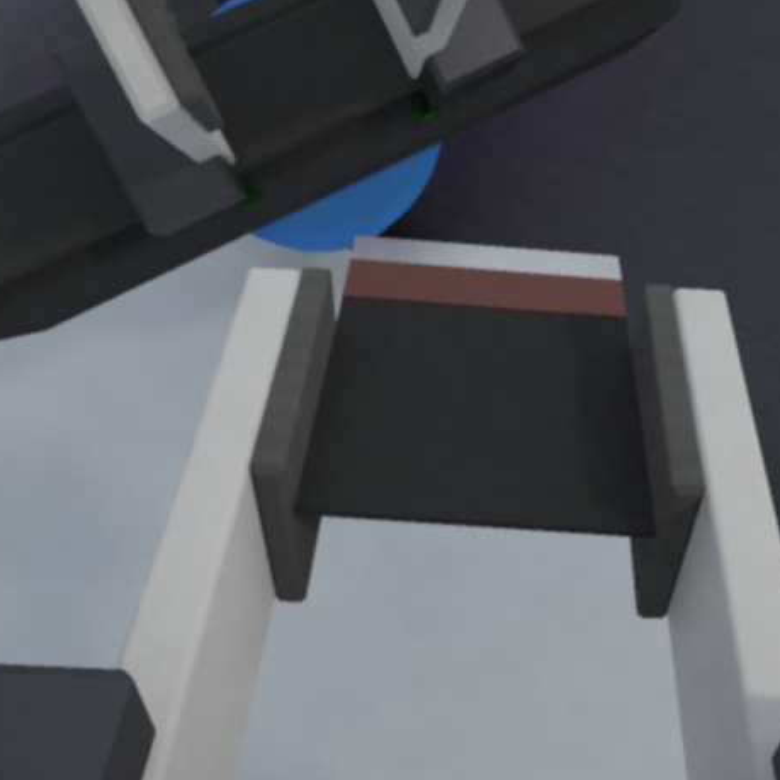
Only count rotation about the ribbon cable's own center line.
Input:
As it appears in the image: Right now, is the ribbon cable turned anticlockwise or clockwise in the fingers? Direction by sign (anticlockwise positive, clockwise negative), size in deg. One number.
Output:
-2
